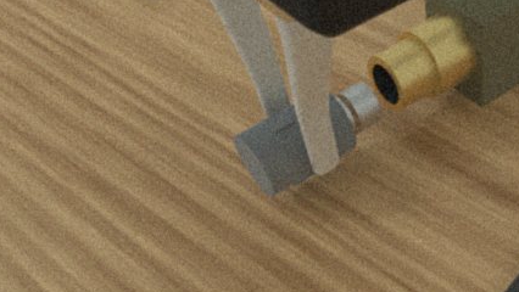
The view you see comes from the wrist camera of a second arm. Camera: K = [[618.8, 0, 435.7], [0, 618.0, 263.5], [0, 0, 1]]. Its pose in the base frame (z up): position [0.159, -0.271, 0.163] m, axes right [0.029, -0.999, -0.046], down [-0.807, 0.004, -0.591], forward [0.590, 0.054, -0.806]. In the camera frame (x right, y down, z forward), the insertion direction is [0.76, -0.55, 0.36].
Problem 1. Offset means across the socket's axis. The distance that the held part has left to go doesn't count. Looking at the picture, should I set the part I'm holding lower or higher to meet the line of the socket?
higher
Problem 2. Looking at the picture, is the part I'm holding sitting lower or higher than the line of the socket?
lower
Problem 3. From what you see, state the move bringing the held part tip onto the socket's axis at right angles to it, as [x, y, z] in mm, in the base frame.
[0.7, 0.7, 1.7]
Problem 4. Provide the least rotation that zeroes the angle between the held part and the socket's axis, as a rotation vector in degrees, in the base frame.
[0, 0, 0]
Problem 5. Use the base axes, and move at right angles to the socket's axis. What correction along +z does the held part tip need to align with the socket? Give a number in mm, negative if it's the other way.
1.7
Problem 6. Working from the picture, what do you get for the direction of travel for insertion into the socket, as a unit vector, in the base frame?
[0.67, -0.74, 0.00]
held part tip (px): x=369, y=101
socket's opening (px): x=385, y=84
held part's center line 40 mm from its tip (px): x=254, y=166
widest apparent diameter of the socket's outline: 45 px
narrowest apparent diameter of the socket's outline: 19 px
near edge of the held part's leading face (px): x=376, y=97
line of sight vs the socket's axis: 64°
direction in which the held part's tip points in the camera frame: [0.76, -0.55, 0.36]
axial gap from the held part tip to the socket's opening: 7.3 mm
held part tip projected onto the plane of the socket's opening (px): x=388, y=90
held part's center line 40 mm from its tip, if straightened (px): x=254, y=166
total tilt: 0°
